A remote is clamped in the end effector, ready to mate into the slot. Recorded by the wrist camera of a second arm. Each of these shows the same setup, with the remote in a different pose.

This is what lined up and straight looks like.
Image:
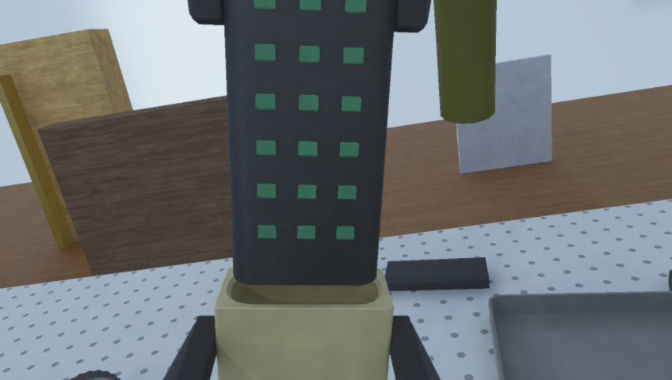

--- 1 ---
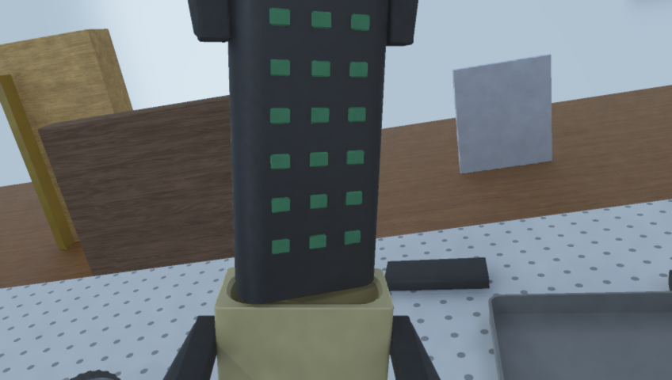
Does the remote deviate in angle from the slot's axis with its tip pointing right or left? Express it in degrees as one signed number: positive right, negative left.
0.4
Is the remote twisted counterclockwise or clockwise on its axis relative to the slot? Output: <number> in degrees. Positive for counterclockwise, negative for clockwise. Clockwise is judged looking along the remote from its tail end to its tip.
19.7
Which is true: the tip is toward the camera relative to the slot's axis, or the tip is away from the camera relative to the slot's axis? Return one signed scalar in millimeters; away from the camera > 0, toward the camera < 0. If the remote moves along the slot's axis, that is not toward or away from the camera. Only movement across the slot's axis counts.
0.3
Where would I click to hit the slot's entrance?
[305, 286]
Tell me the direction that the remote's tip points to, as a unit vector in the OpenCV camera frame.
[-0.03, 0.97, 0.26]

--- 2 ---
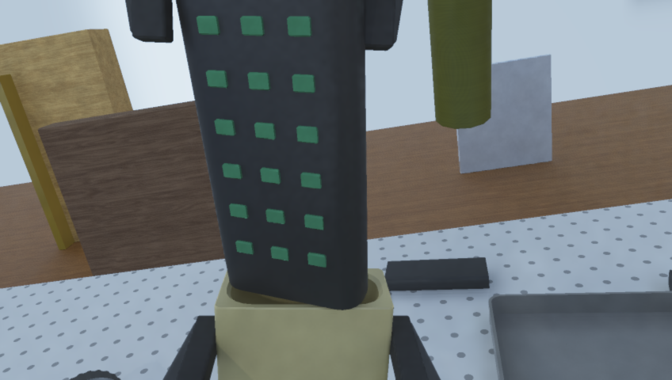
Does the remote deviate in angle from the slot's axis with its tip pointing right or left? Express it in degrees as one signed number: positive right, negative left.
5.1
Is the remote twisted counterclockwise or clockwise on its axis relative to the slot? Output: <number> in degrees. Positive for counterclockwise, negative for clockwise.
-21.7
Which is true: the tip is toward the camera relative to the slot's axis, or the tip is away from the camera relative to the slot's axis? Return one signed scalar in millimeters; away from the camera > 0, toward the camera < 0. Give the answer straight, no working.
-1.2
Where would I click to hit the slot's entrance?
[305, 286]
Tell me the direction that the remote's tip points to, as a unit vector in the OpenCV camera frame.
[0.04, 0.88, 0.48]

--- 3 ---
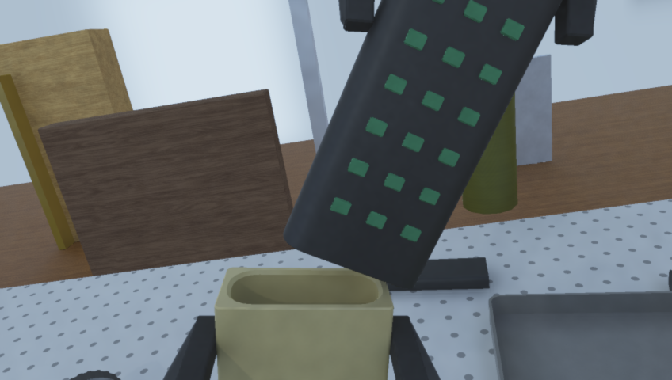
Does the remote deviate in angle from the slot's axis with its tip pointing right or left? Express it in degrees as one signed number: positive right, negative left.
-21.0
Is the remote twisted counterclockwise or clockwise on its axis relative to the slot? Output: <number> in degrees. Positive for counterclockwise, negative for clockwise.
0.2
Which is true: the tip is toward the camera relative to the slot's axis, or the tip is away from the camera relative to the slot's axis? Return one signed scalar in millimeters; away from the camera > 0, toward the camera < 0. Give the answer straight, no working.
1.0
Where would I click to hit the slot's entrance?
[305, 286]
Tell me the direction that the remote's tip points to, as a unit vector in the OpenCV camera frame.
[-0.39, 0.89, 0.24]

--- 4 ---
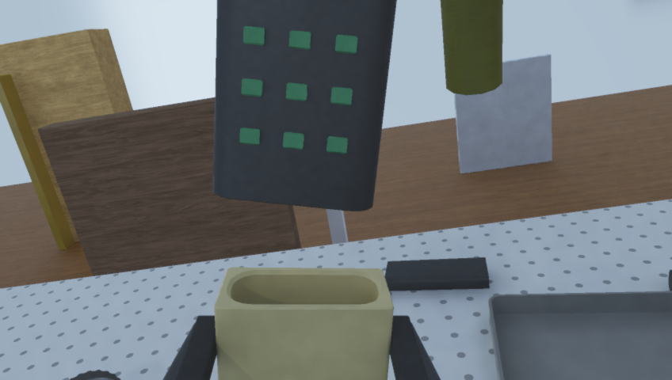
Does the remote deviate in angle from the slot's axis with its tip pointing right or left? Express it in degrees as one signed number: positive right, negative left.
-3.2
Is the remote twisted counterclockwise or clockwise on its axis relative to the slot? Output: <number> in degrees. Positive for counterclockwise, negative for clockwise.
-6.5
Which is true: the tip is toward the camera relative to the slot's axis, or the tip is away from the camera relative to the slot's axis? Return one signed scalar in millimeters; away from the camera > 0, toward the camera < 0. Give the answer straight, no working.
-6.8
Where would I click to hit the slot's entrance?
[305, 286]
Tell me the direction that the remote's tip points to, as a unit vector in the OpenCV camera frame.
[-0.09, 0.96, 0.27]

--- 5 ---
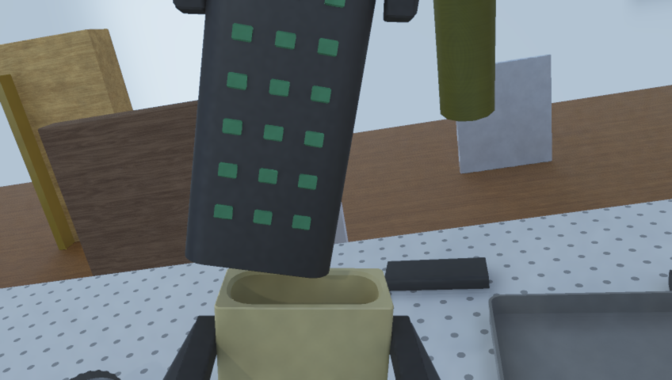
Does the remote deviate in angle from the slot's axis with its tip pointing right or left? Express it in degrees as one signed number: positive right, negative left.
-7.5
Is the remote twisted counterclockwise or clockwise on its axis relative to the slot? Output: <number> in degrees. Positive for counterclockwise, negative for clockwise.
-0.4
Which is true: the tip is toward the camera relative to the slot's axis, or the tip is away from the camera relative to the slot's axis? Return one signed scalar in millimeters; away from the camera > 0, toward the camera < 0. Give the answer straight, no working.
2.1
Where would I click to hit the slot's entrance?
[305, 286]
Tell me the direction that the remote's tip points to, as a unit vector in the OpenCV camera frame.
[-0.16, 0.95, 0.26]

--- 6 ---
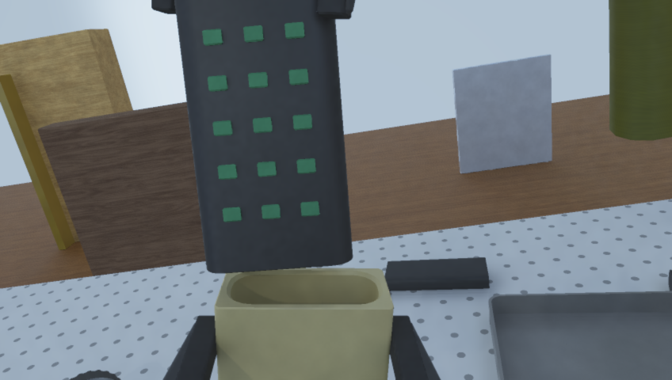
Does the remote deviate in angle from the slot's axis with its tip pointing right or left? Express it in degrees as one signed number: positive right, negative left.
5.6
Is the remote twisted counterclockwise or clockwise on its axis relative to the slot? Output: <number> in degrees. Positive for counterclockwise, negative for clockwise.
-3.6
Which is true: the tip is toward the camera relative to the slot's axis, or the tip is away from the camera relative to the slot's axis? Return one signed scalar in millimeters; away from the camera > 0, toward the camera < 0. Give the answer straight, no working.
-1.1
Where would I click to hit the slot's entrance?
[305, 286]
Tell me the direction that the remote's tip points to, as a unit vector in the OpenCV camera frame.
[0.08, 0.99, 0.14]

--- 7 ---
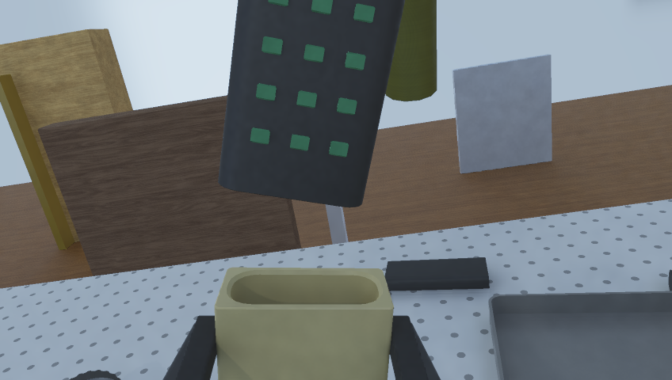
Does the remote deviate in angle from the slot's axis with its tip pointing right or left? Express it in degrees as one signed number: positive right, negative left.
-8.2
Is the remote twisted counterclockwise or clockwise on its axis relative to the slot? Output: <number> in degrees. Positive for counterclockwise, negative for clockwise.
0.3
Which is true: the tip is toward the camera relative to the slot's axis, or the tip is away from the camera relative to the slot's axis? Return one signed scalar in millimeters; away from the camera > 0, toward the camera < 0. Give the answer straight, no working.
6.3
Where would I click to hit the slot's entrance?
[305, 286]
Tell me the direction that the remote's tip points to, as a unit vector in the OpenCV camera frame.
[-0.18, 0.94, 0.30]
